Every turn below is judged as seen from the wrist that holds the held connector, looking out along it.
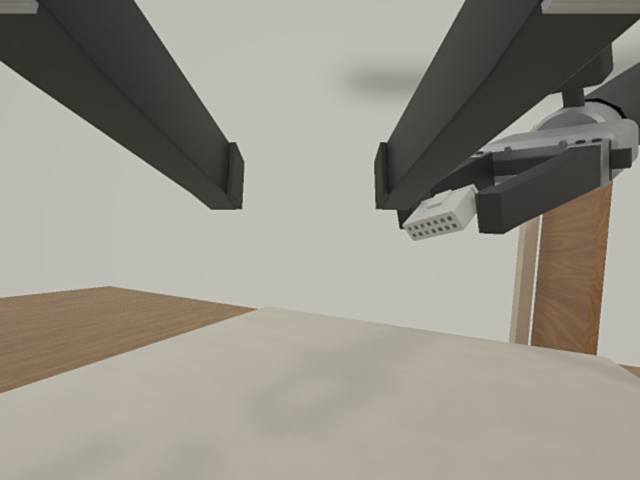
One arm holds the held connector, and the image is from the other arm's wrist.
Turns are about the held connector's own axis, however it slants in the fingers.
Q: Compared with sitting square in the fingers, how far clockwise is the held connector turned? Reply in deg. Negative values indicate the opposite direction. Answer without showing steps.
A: 16
